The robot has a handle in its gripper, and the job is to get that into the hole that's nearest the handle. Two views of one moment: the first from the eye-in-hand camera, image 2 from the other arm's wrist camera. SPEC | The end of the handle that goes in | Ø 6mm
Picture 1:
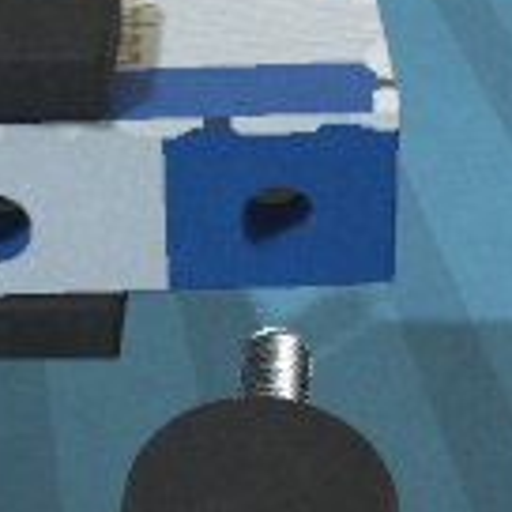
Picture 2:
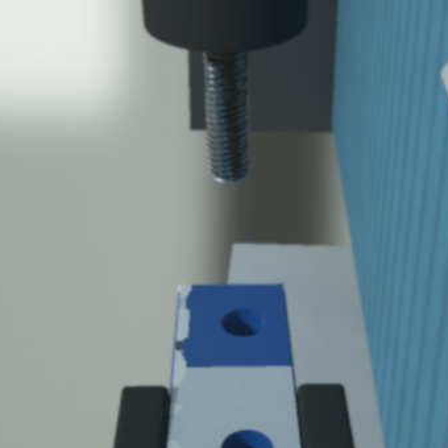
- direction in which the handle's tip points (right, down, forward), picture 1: [0.10, -0.56, 0.82]
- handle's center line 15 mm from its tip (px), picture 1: (266, 453)
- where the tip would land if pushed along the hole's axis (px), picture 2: (230, 328)
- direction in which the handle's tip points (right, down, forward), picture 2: [0.02, 0.81, 0.59]
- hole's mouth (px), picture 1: (278, 220)
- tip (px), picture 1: (276, 355)
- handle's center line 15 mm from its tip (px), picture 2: (226, 78)
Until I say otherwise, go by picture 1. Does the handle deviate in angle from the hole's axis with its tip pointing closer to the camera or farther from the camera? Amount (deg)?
1 degree farther
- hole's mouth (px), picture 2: (243, 322)
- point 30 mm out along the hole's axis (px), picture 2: (242, 160)
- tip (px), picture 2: (228, 172)
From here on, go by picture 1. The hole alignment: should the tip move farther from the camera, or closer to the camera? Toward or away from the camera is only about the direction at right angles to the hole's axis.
farther
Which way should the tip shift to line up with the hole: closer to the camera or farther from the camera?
farther
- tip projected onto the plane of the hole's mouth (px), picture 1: (262, 201)
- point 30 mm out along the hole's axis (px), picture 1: (294, 383)
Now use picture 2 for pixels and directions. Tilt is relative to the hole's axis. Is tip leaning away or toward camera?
away
